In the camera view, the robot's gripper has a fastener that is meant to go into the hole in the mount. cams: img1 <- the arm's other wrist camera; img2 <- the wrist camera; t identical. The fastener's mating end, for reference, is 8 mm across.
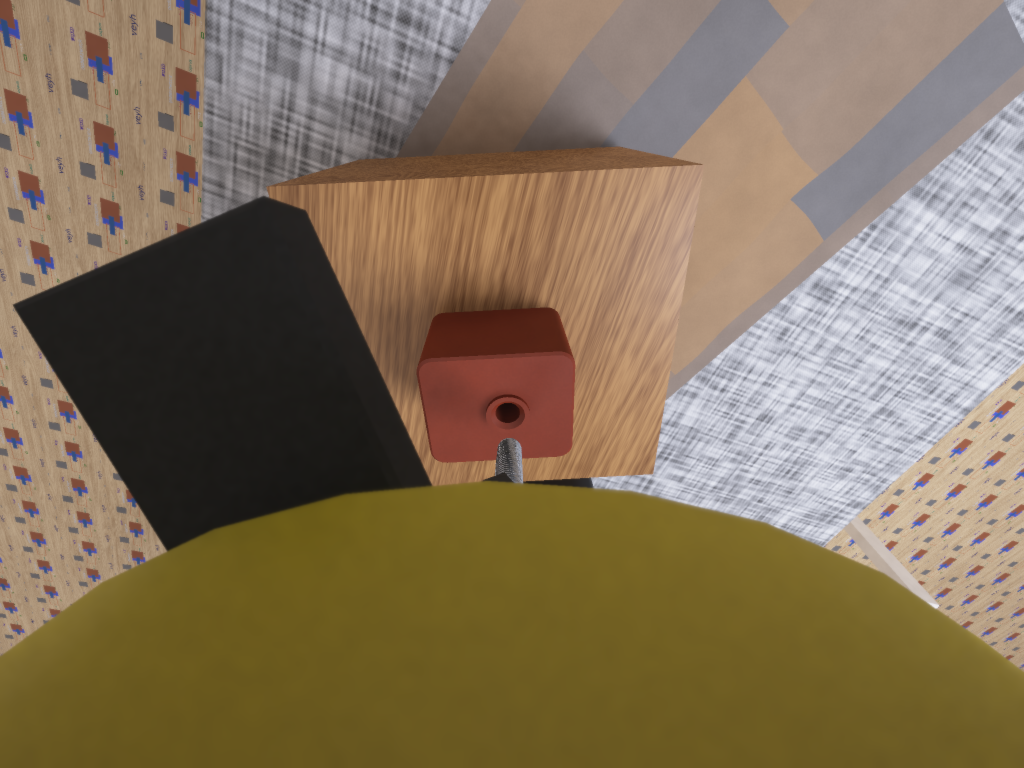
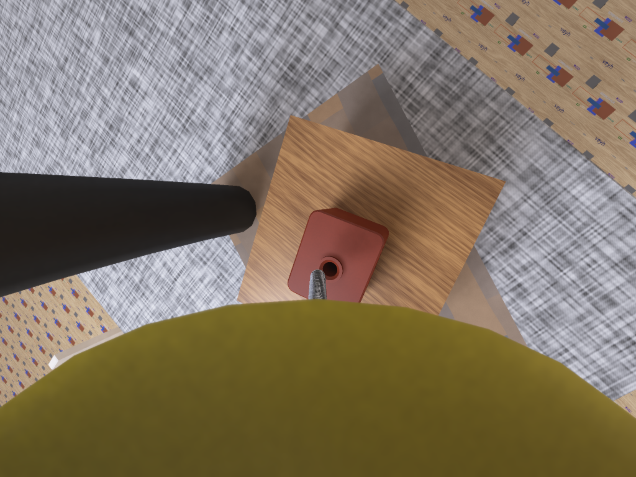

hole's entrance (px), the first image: (507, 415)
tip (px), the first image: (509, 448)
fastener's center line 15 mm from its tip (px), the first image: (508, 467)
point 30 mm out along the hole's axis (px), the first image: (510, 474)
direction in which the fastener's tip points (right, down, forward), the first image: [0.01, -0.23, 0.97]
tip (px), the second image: (317, 276)
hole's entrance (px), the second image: (329, 270)
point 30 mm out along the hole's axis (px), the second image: (312, 285)
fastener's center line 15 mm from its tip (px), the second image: (317, 287)
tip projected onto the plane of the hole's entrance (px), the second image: (326, 268)
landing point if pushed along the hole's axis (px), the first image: (508, 419)
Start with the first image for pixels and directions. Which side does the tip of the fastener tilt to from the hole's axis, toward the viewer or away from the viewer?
away
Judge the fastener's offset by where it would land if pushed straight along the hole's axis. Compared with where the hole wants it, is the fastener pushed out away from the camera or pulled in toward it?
Pushed out
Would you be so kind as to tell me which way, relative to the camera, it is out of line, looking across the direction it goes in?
Away from the camera
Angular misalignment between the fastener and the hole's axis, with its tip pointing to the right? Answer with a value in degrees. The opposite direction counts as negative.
2
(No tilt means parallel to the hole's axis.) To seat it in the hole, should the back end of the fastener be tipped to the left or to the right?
right
